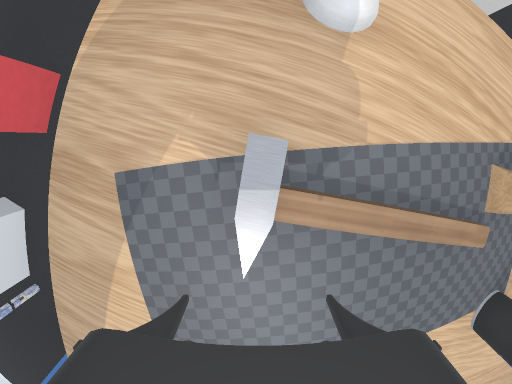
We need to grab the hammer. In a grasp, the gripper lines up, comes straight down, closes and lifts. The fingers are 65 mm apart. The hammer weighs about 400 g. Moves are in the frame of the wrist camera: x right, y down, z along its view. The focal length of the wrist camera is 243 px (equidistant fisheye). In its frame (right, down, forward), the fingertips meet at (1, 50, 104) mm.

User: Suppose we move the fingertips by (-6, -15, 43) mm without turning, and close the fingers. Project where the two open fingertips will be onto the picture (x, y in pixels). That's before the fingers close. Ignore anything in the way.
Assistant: (195, 247) and (299, 248)

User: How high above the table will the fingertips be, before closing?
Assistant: 32 mm

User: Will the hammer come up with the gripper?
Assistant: No.
